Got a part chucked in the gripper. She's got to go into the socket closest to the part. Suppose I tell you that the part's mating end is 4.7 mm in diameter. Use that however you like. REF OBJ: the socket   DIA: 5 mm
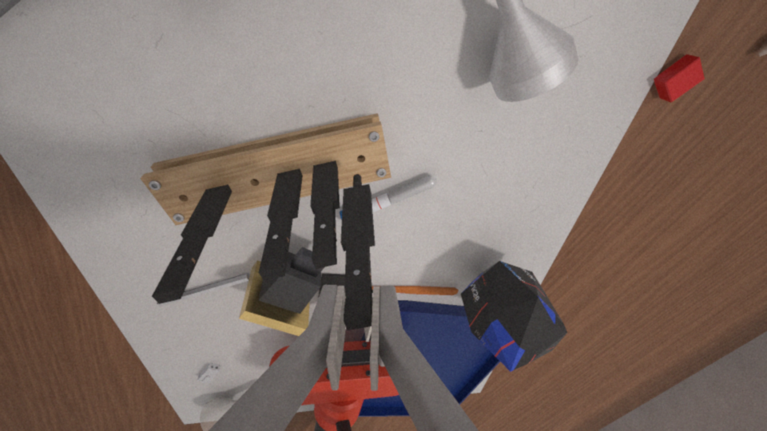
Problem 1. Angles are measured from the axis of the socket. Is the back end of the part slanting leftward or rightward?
It slants leftward.

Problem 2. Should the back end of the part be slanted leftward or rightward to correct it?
It should be slanted rightward.

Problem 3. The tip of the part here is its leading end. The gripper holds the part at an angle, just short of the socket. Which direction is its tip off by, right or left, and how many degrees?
Right, 4 degrees

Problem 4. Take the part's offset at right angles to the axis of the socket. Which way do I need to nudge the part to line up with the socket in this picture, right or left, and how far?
Right, 4 mm

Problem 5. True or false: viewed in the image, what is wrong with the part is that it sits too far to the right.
False

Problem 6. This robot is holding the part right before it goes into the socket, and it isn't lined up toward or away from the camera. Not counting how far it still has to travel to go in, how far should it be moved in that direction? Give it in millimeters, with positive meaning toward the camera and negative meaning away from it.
+1 mm

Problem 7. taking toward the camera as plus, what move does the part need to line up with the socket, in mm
+1 mm

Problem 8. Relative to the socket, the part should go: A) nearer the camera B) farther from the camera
A
